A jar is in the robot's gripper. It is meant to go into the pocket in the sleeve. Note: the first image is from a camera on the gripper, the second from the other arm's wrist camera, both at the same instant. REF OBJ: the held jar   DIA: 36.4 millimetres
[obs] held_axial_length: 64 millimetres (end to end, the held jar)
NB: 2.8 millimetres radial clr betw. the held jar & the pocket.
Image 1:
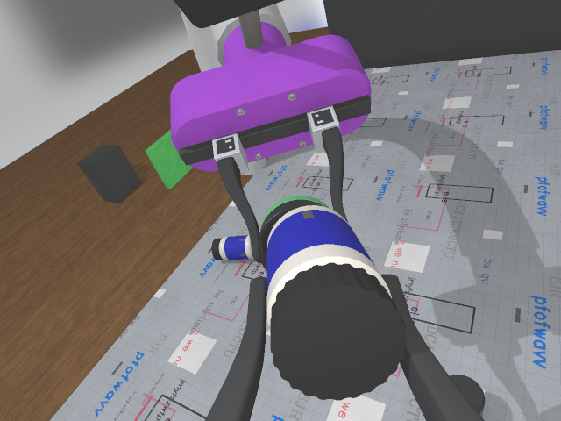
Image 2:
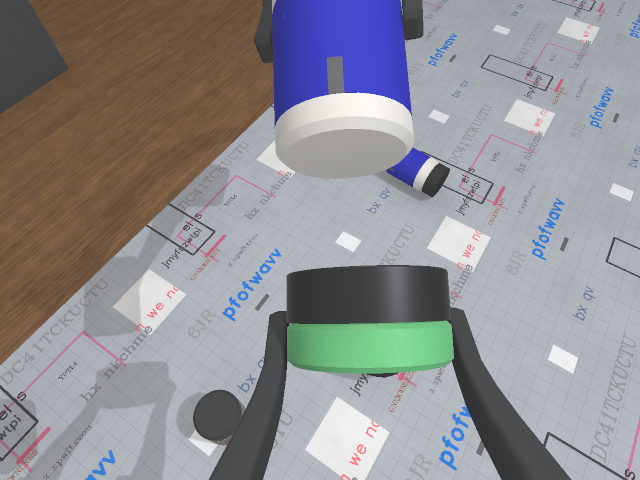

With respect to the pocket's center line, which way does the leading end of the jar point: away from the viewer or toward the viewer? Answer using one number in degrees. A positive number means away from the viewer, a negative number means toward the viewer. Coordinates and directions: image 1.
-1.9

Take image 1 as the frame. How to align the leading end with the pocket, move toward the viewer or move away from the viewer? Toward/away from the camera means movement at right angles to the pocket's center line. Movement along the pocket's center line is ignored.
Away

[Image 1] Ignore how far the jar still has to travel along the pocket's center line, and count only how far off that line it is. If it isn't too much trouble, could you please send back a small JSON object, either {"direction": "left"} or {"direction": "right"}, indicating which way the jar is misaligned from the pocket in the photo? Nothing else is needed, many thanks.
{"direction": "right"}

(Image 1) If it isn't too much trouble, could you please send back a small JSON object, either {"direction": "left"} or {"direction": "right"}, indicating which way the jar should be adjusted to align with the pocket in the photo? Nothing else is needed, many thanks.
{"direction": "left"}

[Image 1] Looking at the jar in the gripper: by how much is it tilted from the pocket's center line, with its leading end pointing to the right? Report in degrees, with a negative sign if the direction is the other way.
-1.5

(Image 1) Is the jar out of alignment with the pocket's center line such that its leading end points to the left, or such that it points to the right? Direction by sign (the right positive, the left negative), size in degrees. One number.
-1.5
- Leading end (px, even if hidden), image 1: (310, 245)
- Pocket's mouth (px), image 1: (301, 248)
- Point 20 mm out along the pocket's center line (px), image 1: (304, 264)
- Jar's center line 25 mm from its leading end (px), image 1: (318, 273)
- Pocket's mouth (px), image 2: (365, 273)
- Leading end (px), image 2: (344, 157)
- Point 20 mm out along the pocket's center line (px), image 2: (362, 204)
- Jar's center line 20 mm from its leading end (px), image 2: (340, 88)
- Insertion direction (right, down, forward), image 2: [0.02, 0.99, -0.17]
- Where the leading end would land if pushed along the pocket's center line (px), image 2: (348, 269)
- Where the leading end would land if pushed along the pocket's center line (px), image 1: (305, 223)
